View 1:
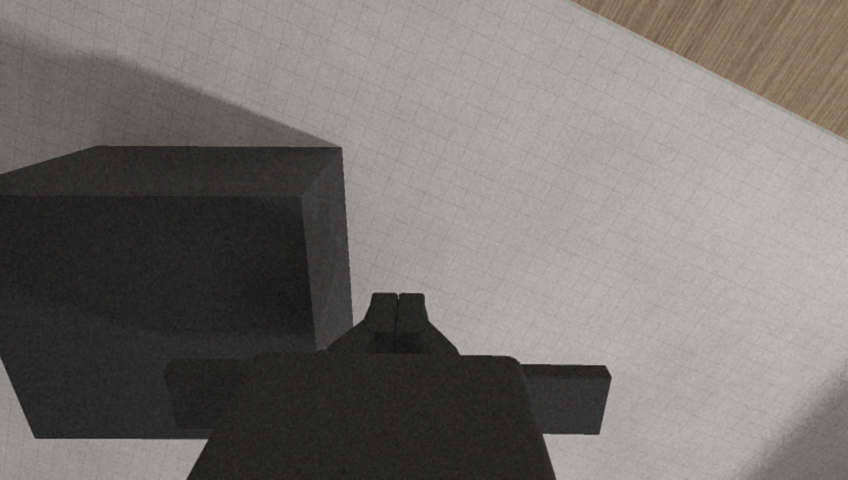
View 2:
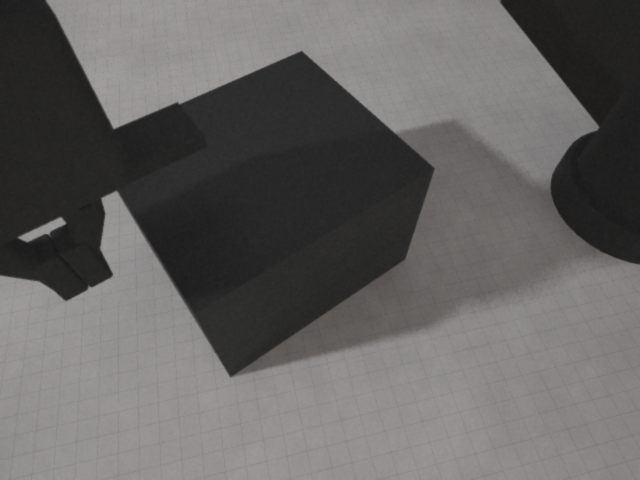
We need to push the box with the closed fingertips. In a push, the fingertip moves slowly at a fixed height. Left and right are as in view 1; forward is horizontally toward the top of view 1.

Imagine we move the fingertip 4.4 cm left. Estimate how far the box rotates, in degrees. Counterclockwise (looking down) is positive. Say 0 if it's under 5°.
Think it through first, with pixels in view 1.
The push goes from (398, 306) to (283, 305).
In view 1, it goes mostly left.
The center of mass is at (201, 280). Projected to the push's height, it's at (177, 305).
The push's line passes through the center of mass.
Pushing left, through the center of mass, slides it with almost no turn.
Answer: 0

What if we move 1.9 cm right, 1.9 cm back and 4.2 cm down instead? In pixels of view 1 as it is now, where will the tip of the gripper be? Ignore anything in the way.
(443, 295)

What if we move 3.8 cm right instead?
(499, 306)
